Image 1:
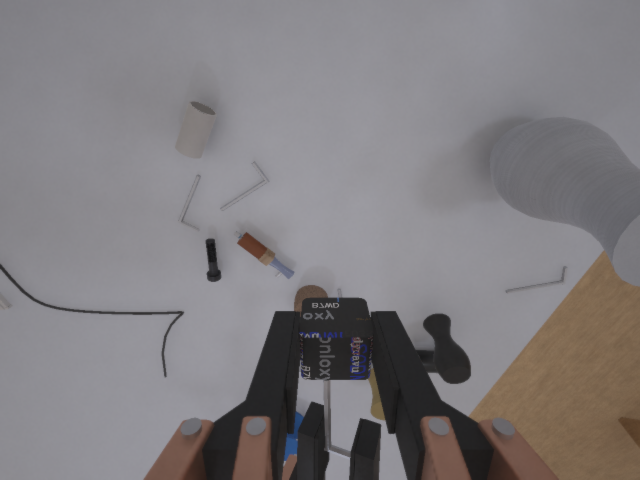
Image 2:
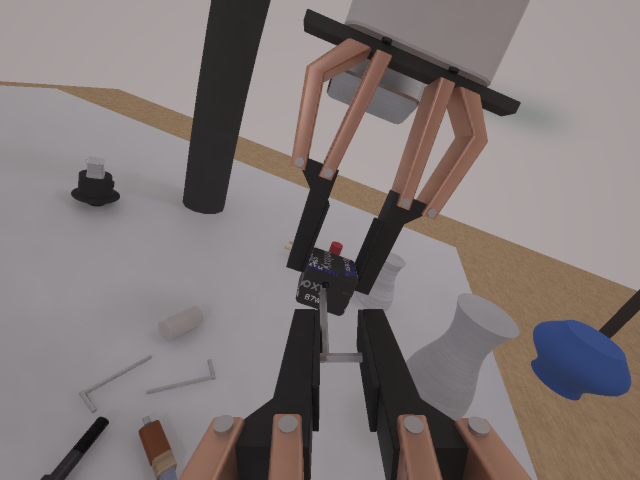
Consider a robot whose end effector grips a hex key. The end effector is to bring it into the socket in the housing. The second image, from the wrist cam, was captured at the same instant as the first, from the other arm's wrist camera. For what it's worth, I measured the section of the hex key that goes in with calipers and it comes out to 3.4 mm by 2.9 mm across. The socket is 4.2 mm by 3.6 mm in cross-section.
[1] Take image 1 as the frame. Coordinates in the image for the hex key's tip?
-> (326, 378)
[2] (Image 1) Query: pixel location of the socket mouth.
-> (330, 362)
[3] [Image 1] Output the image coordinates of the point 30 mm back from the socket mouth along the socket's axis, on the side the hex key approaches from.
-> (329, 410)
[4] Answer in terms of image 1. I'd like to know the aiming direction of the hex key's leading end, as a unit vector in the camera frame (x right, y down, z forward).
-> [-0.02, -0.92, -0.40]
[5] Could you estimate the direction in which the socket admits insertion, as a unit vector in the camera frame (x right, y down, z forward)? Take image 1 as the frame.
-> [0.00, -0.92, -0.40]
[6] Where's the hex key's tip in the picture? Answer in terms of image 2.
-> (322, 291)
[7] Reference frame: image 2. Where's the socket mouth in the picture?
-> (325, 285)
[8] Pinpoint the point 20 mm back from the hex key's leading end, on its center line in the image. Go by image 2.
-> (323, 314)
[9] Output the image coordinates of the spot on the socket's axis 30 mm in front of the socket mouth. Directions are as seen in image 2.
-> (325, 318)
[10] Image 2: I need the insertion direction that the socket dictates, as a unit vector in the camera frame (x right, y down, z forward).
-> [0.02, -0.34, 0.94]
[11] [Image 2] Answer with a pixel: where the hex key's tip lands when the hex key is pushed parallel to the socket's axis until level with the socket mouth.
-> (323, 283)
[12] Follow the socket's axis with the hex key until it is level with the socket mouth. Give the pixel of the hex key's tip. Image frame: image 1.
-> (326, 363)
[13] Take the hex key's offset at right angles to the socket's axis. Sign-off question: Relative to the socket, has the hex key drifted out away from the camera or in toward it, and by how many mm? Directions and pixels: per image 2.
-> In toward the camera, 1.1 mm
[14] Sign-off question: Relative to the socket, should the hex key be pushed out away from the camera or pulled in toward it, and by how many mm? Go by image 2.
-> Out away from the camera, 1.1 mm
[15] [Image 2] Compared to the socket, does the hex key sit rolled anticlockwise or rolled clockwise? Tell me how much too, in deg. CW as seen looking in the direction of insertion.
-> Hard to tell from this view: probably between 9 deg clockwise and 30 deg anticlockwise. A closer look or another angle would help.
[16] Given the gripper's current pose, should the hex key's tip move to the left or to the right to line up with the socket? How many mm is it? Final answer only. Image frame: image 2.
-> 1.3 mm right
